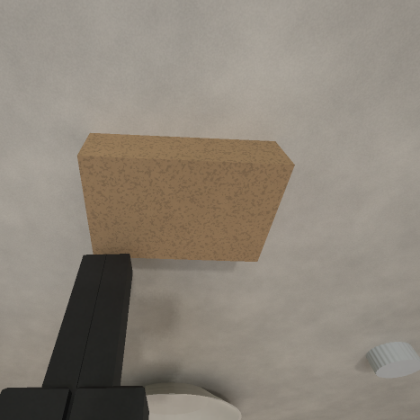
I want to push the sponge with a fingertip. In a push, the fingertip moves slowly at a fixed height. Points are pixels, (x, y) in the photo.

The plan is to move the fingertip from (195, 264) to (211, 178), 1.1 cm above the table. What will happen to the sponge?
It slides, and turns counterclockwise by about 25° (seen from above).
